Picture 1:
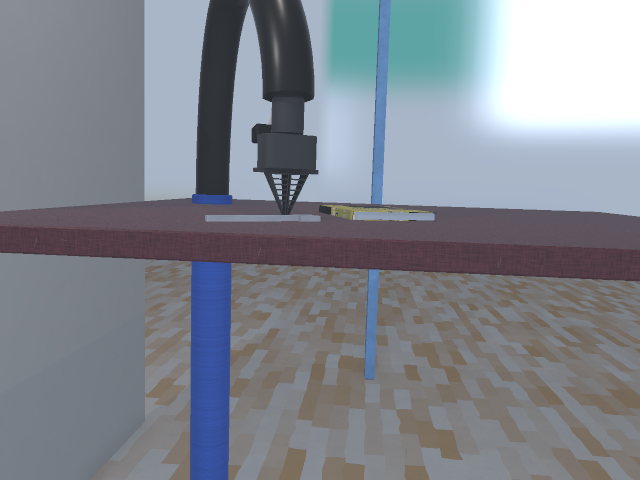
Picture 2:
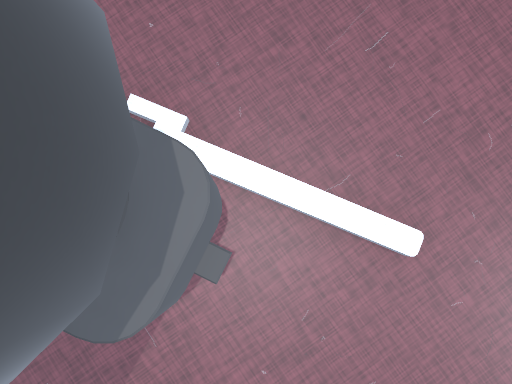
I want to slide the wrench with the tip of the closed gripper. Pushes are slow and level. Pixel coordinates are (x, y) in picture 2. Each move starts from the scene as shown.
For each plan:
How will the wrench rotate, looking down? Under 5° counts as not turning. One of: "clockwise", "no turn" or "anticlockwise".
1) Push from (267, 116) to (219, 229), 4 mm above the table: anticlockwise
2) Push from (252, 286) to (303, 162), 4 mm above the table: anticlockwise
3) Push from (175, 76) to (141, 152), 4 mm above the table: anticlockwise
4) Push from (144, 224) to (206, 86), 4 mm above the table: clockwise
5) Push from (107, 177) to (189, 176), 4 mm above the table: no turn
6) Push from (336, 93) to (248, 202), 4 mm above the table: clockwise
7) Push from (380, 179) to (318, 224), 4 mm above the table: clockwise
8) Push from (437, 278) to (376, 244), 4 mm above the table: no turn
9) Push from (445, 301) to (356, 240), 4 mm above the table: no turn
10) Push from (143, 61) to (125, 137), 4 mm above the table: anticlockwise
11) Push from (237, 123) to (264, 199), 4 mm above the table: no turn
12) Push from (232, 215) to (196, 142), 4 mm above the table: clockwise
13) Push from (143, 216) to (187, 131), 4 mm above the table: clockwise
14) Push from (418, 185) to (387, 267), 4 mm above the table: clockwise
